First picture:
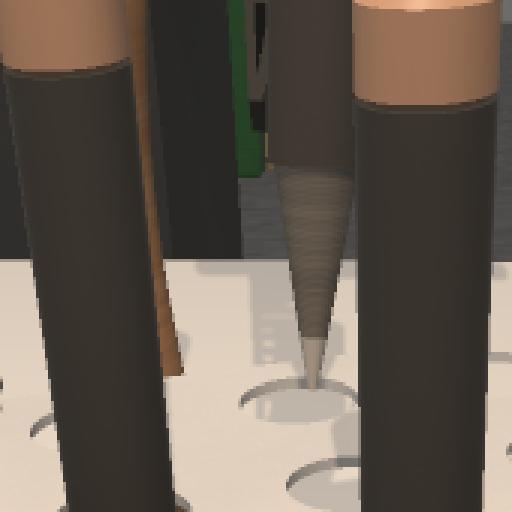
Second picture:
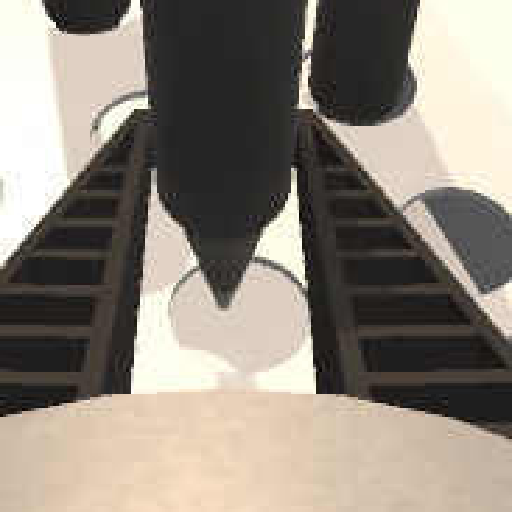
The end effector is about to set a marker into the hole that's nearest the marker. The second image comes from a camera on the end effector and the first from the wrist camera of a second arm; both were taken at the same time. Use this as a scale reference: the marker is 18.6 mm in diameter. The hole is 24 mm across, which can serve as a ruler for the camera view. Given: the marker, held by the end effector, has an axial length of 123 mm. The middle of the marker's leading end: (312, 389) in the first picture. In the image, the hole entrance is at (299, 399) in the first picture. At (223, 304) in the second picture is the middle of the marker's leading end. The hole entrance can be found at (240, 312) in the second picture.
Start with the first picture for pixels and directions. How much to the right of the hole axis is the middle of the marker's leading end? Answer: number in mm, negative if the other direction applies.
2.8
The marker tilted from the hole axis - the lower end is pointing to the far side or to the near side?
Near side
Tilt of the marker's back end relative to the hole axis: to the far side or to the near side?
Far side
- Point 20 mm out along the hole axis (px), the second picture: (246, 240)
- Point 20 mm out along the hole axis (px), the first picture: (294, 295)
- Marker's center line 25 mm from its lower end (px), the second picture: (223, 232)
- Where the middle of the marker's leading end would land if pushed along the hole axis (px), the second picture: (223, 311)
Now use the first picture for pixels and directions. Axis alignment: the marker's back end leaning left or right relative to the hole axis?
Right
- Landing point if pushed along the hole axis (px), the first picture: (313, 400)
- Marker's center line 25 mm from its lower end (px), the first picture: (315, 252)
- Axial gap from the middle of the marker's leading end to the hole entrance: 2.1 mm
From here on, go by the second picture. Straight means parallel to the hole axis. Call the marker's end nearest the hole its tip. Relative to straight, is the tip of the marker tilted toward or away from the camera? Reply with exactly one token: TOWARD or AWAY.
AWAY
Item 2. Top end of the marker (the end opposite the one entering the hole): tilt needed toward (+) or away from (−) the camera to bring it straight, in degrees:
-9°
